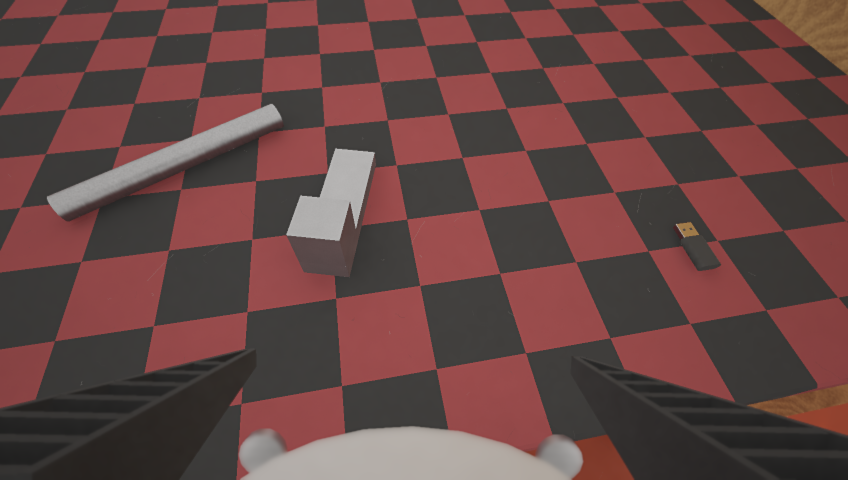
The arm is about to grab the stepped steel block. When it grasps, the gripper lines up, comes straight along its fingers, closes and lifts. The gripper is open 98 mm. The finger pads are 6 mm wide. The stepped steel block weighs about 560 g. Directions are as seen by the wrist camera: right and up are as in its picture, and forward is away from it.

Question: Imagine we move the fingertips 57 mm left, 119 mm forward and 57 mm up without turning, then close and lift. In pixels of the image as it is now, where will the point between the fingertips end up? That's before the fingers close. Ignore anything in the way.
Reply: (325, 208)

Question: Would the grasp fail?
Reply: No.
